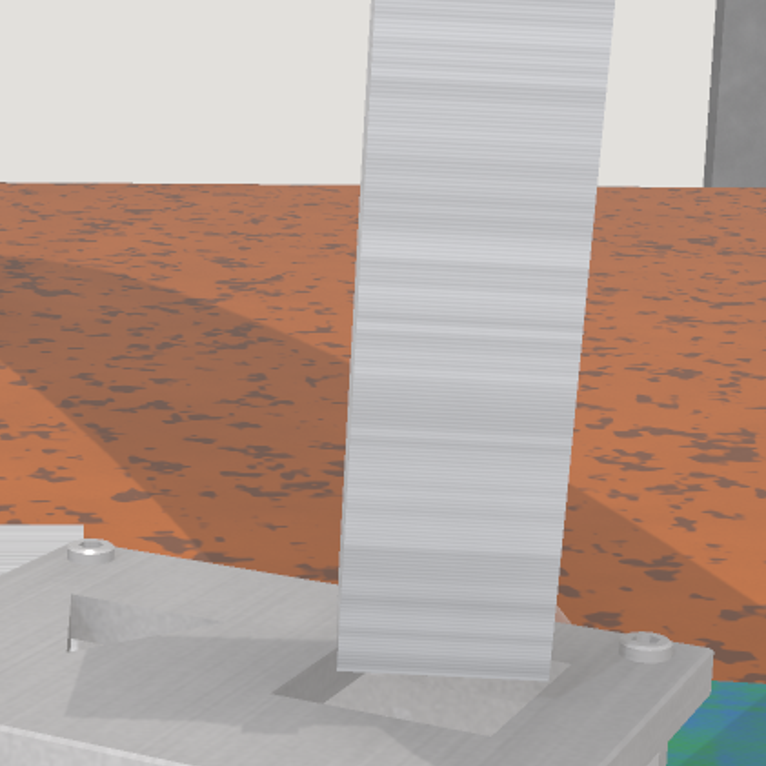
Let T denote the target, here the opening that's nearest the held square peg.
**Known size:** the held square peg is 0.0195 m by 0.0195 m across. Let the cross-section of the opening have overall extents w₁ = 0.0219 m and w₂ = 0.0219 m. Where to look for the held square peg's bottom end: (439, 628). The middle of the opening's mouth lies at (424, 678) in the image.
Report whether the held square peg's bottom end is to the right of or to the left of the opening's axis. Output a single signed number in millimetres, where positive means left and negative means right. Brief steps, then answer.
Lower end at (439, 628), opening at (424, 678)
Gap along the axis ≈ 4.1 mm
Pushed straight in, it lands at (437, 668)
Its miss has a component of 12.2 px right
Scale that way ≈ 10.46 px/mm
Offset = 12.2 / 10.46 = 1.2 mm
Answer: -1.2

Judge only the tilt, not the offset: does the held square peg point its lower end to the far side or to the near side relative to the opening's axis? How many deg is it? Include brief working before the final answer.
If it were straight, the held square peg would be seen about 71° from end-on
It's seen about 63° from end-on
Its back end leans 71 - 63 = 8° to the near side, so its lower end points to the far side
Answer: 8° to the far side

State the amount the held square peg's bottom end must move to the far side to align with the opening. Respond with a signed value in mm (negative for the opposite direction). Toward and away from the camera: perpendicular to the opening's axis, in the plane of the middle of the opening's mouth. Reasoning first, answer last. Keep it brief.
Lower end at (439, 628), opening at (424, 678)
Gap along the axis ≈ 4.1 mm
Pushed straight in, it lands at (437, 668)
Its miss has a component of 10.7 px to the far side
Scale that way ≈ 3.55 px/mm
Offset = 10.7 / 3.55 = 3.0 mm
Answer: -3.0

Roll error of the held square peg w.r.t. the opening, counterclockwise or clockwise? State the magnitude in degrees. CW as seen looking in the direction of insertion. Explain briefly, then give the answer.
Across its lower end, its midline runs from (337, 623) to (540, 633)
Matched to the opening, that would run from (347, 604) to (534, 652)
So it's rolled about 25° counterclockwise
Answer: 25° counterclockwise

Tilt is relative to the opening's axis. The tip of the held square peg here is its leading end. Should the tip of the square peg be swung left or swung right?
It should be swung right.

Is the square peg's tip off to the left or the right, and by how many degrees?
The left, 2°
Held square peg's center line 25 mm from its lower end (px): (457, 384)
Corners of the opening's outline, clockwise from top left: (270, 693), (366, 627), (571, 664), (491, 736)
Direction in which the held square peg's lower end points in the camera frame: [-0.05, 0.93, 0.38]
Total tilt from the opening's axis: 8°
